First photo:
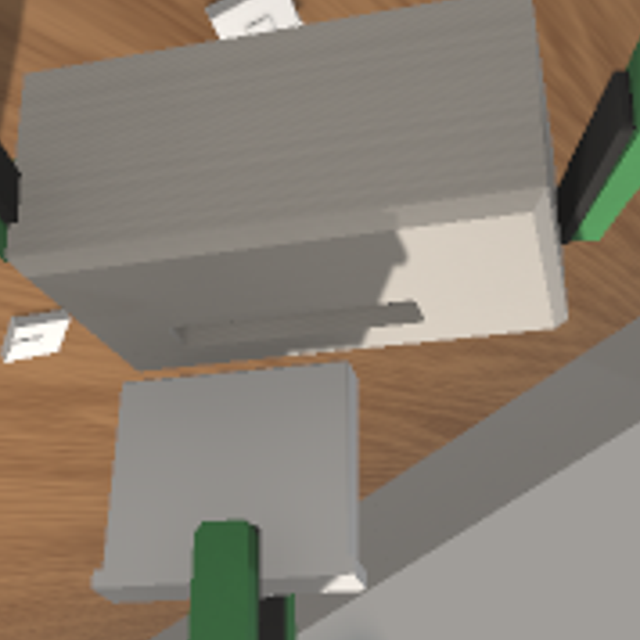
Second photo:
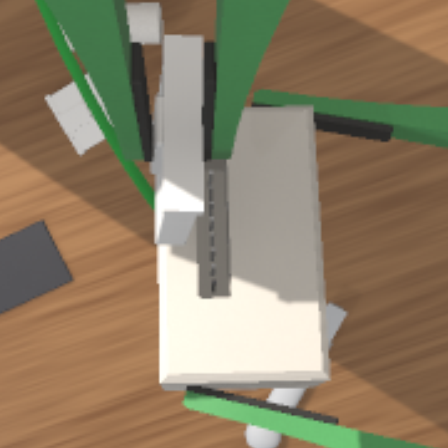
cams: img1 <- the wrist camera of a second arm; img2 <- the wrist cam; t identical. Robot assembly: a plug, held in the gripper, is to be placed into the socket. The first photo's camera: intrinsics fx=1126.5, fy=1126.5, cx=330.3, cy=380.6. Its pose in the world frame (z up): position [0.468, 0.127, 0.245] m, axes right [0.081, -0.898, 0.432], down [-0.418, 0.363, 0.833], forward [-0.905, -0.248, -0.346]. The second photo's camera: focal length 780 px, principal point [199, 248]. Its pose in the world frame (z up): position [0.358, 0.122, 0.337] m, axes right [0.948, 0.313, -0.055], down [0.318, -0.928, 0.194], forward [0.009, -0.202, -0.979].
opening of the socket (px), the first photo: [295, 325]
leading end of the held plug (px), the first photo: [239, 380]
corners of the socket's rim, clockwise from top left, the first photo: [165, 328], [415, 299], [425, 322], [186, 348]
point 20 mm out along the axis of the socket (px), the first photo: [294, 505]
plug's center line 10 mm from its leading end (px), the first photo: [235, 461]
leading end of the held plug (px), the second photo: [171, 173]
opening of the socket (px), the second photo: [212, 223]
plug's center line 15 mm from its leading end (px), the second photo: [178, 143]
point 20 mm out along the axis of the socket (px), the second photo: [215, 189]
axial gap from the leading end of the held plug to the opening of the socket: 3 mm
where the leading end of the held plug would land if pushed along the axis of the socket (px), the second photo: [171, 178]
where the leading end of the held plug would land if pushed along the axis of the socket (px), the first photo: [240, 357]

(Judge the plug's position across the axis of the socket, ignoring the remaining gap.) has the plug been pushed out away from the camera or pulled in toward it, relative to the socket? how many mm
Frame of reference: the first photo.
pushed out away from the camera, 10 mm

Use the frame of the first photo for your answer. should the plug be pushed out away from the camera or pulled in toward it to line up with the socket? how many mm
pulled in toward the camera, 10 mm

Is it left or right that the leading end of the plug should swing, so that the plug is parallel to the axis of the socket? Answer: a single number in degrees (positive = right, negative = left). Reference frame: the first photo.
-2

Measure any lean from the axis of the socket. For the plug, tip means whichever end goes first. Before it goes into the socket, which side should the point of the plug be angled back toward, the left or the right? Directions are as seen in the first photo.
It should be angled back toward the left.

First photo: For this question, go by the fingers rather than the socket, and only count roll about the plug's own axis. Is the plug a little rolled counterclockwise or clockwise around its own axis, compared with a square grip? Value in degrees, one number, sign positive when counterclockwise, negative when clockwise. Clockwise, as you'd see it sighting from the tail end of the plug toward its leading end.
-1

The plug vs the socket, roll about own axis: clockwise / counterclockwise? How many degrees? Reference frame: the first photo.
1 degree clockwise

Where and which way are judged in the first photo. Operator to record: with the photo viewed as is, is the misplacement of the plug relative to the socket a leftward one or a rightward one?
Leftward

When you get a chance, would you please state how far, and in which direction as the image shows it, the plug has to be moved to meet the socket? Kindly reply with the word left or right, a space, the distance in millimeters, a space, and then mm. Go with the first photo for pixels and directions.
right 6 mm

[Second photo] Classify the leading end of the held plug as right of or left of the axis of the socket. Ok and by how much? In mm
8 mm left

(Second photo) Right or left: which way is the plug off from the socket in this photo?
It's off to the left.

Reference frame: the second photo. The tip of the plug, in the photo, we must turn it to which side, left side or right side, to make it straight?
right

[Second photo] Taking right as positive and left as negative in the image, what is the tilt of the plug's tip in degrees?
-6°
